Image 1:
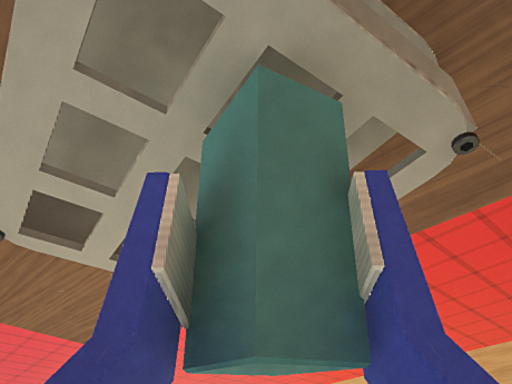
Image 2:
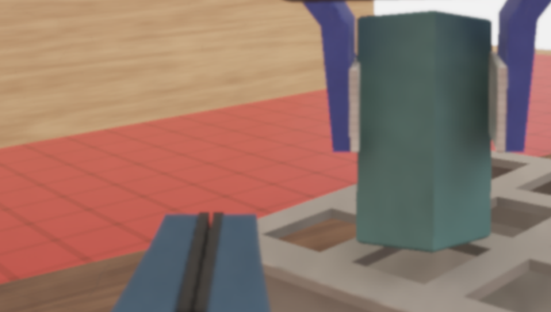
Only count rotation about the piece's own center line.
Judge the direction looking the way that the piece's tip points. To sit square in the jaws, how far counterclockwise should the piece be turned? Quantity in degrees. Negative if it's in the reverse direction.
+31
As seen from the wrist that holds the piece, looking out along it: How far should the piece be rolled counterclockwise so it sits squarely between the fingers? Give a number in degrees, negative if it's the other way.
+31
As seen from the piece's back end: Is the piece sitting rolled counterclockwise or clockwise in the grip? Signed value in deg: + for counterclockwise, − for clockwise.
-31
